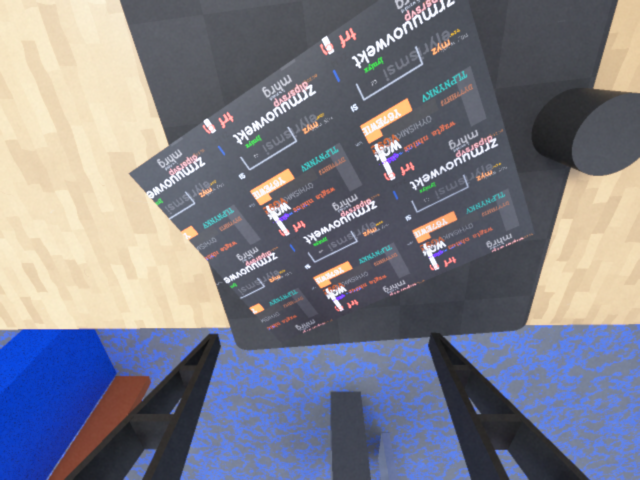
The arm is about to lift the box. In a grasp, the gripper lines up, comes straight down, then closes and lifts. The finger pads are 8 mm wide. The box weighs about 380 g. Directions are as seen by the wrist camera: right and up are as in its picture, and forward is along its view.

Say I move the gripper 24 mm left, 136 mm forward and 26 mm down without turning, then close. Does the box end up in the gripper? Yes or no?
No

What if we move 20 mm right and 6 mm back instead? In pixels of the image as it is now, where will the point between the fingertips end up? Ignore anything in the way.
(370, 344)

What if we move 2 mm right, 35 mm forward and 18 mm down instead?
(327, 352)
